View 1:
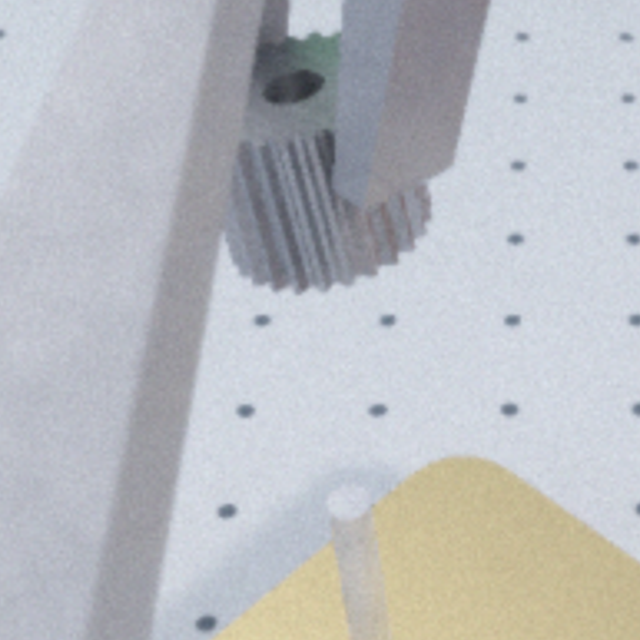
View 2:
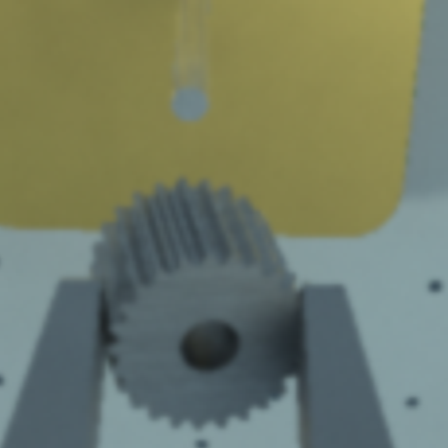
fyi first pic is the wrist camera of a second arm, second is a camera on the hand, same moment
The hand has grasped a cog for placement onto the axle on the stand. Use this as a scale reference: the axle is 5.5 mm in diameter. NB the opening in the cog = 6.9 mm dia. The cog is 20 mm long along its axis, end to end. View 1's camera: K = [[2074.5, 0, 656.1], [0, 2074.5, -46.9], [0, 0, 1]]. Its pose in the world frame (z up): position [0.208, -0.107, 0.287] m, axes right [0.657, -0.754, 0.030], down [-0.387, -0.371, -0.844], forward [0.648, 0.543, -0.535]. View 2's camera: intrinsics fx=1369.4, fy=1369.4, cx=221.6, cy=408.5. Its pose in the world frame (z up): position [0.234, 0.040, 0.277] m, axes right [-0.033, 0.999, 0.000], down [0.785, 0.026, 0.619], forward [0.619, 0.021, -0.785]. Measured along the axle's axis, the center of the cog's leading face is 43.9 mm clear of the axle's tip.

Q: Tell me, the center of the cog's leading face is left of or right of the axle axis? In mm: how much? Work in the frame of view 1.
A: right, 3.1 mm

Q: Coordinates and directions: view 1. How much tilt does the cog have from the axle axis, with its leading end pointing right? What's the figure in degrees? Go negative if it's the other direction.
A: 5

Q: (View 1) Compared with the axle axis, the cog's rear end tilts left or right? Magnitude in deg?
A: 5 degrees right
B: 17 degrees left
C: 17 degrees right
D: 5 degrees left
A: D

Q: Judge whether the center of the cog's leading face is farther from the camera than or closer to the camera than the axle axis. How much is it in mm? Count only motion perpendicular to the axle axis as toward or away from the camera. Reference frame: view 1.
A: farther, 2.2 mm

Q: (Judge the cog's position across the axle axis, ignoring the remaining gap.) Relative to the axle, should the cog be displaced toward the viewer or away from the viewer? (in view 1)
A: Toward the viewer

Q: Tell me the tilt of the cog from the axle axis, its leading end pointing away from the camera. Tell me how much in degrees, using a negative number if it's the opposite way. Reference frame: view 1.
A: -9

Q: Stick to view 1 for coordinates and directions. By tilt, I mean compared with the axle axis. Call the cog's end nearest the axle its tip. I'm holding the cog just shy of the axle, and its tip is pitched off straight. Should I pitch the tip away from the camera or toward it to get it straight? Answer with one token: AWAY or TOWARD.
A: AWAY
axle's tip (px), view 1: [348, 502]
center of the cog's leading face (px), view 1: [332, 230]
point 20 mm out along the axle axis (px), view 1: [330, 392]
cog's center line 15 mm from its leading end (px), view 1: [302, 121]
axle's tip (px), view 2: [189, 104]
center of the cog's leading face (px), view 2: [183, 263]
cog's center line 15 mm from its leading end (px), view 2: [203, 325]
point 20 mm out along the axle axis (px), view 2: [187, 158]
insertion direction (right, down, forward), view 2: [0.00, -0.56, 0.83]
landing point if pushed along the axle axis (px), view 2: [189, 128]
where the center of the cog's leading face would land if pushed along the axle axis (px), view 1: [371, 483]
